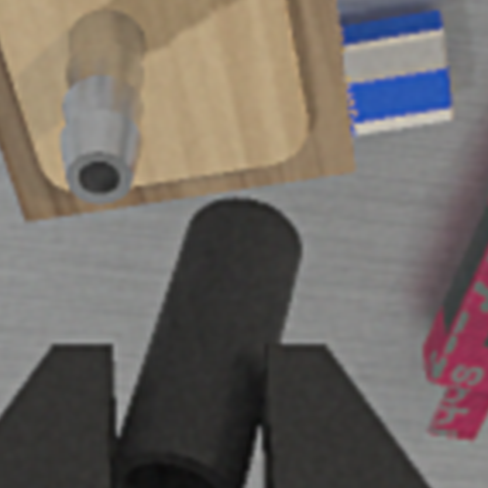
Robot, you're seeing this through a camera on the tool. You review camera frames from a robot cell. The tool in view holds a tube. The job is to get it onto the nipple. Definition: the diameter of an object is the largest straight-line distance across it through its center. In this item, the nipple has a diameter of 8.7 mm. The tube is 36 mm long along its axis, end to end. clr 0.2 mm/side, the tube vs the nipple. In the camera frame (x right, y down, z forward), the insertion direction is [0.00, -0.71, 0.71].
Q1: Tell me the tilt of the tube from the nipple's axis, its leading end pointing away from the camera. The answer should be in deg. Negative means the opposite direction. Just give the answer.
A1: 3
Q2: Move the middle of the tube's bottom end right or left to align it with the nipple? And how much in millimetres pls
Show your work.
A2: Leading end at (244, 243), nipple at (99, 178)
Gap along the axis ≈ 7.6 mm
Pushed straight on, it lands at (242, 194)
Its miss has a component of 143.2 px right
Scale that way ≈ 9.78 px/mm
Offset = 143.2 / 9.78 = 14.6 mm
Answer: left, 14.6 mm
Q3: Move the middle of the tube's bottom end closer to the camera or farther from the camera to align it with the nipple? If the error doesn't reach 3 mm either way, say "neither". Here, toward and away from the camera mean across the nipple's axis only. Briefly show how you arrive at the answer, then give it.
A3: Leading end at (244, 243), nipple at (99, 178)
Gap along the axis ≈ 7.6 mm
Pushed straight on, it lands at (242, 194)
Its miss has a component of 14.6 px farther from the camera
Scale that way ≈ 7.6 px/mm
Offset = 14.6 / 7.6 = 1.9 mm
Answer: neither
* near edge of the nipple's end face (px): (98, 151)
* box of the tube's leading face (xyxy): [186, 195, 303, 289]
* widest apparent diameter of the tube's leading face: 118 px
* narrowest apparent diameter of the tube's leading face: 92 px
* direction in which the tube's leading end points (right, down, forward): [0.20, -0.66, 0.73]
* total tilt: 12 degrees
